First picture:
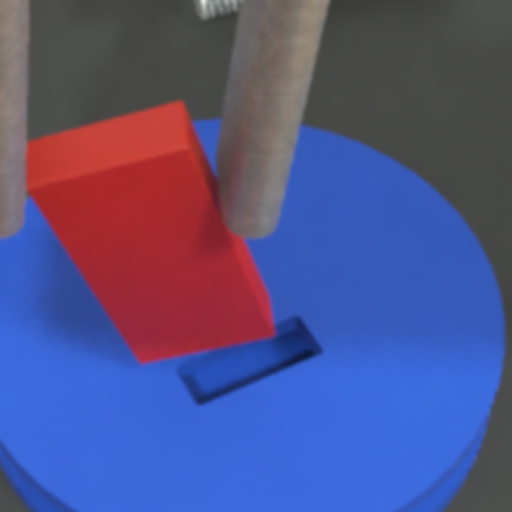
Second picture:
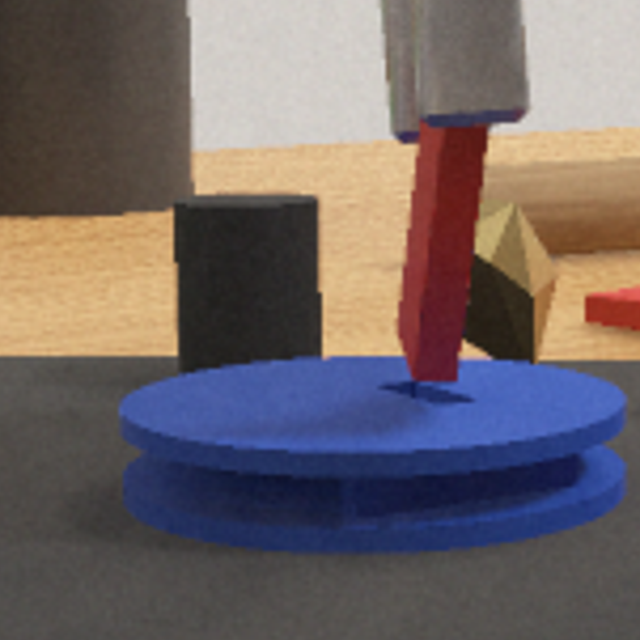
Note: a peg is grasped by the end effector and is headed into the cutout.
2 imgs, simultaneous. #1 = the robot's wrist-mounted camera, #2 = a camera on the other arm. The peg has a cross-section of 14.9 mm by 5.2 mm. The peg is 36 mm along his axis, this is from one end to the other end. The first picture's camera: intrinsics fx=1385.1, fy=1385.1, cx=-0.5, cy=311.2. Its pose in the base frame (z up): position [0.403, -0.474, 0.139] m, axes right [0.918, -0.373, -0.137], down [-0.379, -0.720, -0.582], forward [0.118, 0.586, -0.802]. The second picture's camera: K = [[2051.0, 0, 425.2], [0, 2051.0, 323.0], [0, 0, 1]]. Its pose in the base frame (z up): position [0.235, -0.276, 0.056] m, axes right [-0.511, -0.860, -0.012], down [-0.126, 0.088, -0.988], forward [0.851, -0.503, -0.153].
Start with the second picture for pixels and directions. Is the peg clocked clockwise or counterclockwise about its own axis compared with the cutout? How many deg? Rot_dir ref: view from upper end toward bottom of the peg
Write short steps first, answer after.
Across its bottom, its midline runs from [403, 357] to [447, 359]
Matched to the cutout, that would run from [406, 360] to [444, 355]
So it's rolled about 22° clockwise
So: 22° clockwise
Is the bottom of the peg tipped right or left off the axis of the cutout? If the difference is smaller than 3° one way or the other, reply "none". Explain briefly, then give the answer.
Bottom at [425, 358]
20 mm back along its center line: [445, 197]
If it were straight, that would be at [423, 188]
The difference has a component of 21.6 px right
At about 8.71 px/mm, that's 21.6 / 8.71 = 2.5 mm
Its upper end leans asin(2.5 / 20) = 7° that way, so its bottom points left
So: Left
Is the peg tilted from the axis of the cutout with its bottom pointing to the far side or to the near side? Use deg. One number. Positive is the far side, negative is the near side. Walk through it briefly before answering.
If it were straight, the peg would be seen about 80° from end-on
It's seen about 67° from end-on
Its upper end leans 80 - 67 = 13° to the near side, so its bottom points to the far side
So: 13
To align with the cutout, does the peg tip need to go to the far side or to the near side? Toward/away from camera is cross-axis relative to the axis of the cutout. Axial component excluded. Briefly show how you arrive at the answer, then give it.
The second picture: bottom at [425, 358], cutout at [426, 393]
The first picture: bottom at [204, 331], cutout at [248, 359]
Let g be the gap along the axis, d the offset away from the second picture's camera, and s the offset to the right in the second picture
s ≈ -0.1 mm
In the second picture it looks 4.1 mm out along the axis: 0.98 g + 0.19 d = 4.1
In the first picture it looks -4.8 mm across the axis (right is positive): 1.0 d - 0.03 s = -4.8
Solving: g = 5.1 mm, d = -4.8 mm
So: Far side
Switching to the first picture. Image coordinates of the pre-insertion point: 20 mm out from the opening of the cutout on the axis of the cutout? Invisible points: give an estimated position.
[250, 247]
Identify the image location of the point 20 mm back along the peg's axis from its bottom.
[152, 235]
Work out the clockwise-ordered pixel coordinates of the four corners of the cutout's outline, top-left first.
[173, 367], [298, 314], [324, 352], [197, 406]
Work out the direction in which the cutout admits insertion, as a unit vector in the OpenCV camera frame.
[0.14, 0.58, 0.80]
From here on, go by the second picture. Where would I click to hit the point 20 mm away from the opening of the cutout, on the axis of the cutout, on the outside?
[424, 227]
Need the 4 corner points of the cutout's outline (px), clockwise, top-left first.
[374, 385], [414, 380], [481, 400], [439, 405]
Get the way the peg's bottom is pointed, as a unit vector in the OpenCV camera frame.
[-0.11, 0.92, 0.37]
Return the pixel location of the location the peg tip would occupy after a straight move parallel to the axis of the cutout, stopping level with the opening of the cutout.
[425, 400]
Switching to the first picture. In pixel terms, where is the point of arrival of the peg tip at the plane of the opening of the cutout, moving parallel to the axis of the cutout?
[205, 357]
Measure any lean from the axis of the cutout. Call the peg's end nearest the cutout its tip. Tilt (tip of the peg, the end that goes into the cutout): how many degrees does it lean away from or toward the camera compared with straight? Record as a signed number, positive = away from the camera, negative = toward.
6°
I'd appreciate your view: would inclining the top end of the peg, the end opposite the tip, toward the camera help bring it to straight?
No
